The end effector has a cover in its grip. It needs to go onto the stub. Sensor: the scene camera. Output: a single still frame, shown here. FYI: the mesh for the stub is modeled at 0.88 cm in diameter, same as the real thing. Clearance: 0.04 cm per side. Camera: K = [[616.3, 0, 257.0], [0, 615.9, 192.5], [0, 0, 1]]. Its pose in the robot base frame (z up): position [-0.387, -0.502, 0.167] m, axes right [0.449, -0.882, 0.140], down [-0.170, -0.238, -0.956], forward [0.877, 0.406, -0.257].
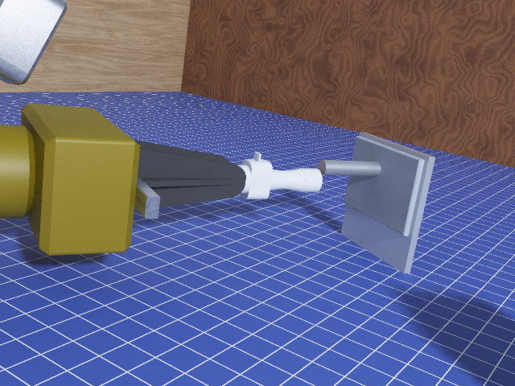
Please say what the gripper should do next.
Shift the cover 7.6 mm toward the top of the picture and 1.9 mm to the near side. Then slide it straight on.
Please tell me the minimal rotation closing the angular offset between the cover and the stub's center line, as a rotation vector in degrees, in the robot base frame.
[0, 0, 2]
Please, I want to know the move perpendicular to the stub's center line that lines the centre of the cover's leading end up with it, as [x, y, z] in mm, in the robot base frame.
[0.1, 0.1, 7.8]
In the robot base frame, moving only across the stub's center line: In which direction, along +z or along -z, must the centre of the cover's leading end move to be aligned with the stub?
+z
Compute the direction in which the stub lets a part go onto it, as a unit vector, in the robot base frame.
[0.80, -0.60, 0.00]
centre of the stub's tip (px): x=321, y=167
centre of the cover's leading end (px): x=316, y=180
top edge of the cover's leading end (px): x=316, y=168
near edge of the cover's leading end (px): x=322, y=180
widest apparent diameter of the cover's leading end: 24 px
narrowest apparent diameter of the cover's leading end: 12 px
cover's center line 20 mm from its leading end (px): x=285, y=179
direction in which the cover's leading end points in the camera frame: [0.90, 0.01, 0.44]
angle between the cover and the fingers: 2°
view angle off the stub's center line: 57°
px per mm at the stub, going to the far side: 1.0
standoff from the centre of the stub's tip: 2.2 mm
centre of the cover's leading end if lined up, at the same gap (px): x=318, y=167
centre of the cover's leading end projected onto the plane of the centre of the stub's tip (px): x=319, y=180
